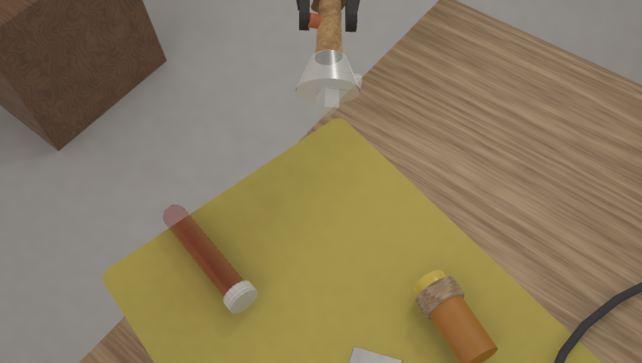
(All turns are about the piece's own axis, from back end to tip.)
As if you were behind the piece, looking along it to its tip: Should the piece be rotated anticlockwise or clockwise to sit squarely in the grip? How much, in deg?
Clockwise, 16 degrees
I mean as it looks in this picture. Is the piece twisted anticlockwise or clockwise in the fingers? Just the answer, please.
Clockwise
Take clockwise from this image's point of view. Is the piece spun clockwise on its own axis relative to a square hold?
Yes
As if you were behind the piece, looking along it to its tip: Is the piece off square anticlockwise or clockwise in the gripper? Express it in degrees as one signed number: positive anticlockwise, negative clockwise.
16
